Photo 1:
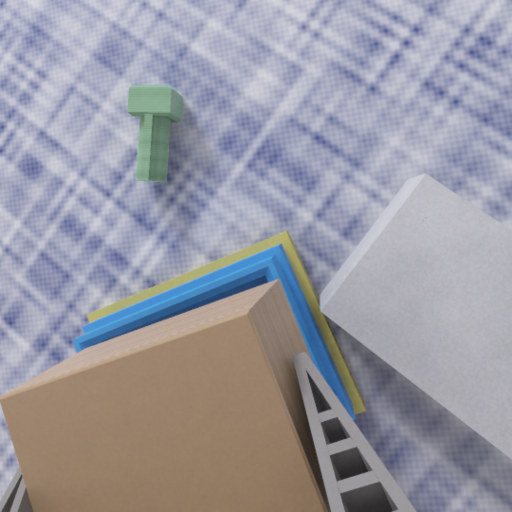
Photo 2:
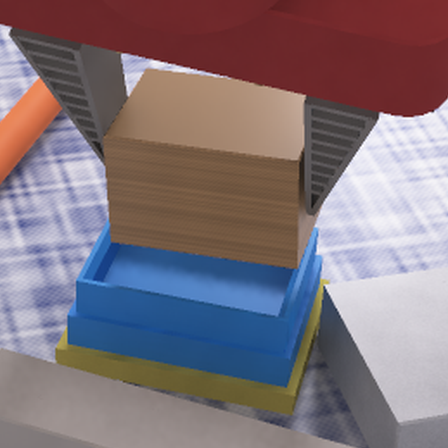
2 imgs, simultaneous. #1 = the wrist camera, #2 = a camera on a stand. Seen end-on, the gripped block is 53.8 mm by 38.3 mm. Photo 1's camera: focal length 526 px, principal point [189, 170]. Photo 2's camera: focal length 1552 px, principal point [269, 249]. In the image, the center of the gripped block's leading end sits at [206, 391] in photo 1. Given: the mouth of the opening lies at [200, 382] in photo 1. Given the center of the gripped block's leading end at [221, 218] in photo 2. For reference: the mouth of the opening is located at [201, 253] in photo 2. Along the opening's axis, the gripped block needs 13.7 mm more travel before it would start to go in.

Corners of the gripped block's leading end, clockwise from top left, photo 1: [89, 348], [278, 280], [343, 442], [138, 495]
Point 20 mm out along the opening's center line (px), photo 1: [180, 410]
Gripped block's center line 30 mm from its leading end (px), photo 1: [161, 449]
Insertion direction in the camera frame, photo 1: [0.24, 0.07, 0.97]
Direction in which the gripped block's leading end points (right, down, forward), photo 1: [0.31, 0.04, 0.95]
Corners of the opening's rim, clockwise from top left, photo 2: [130, 200], [305, 232], [278, 311], [91, 275]
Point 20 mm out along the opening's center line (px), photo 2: [204, 198]
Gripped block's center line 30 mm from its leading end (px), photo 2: [219, 129]
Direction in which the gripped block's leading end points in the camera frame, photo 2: [0.00, 0.81, 0.59]
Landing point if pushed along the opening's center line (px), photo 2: [218, 255]
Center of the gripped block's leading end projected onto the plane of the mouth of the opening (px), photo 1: [217, 374]
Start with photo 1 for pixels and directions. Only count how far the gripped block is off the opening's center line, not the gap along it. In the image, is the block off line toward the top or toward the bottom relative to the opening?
Toward the top
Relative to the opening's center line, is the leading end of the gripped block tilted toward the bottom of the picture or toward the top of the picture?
Up
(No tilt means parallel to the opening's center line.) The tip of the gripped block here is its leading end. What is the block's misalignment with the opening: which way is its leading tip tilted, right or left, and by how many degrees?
Right, 4 degrees
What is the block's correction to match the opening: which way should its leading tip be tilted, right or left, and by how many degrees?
Left, 4 degrees
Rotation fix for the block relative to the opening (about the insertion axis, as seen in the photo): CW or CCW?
CCW
